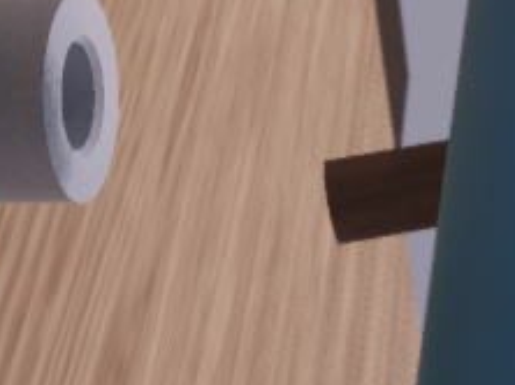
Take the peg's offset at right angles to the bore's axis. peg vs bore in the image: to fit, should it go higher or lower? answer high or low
high

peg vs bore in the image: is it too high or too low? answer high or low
low

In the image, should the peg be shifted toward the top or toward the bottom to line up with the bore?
Toward the top

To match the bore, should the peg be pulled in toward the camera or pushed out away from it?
Pulled in

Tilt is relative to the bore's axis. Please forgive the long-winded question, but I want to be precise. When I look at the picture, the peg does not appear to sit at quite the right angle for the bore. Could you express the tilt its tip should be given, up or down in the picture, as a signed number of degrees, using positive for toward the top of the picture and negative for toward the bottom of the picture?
+10°

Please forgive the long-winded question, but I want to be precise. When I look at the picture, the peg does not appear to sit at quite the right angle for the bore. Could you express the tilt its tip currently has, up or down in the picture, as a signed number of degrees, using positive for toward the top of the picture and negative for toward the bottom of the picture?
-10°

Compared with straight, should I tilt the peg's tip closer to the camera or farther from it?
Farther from the camera.

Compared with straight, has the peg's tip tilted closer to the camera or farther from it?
Closer to the camera.
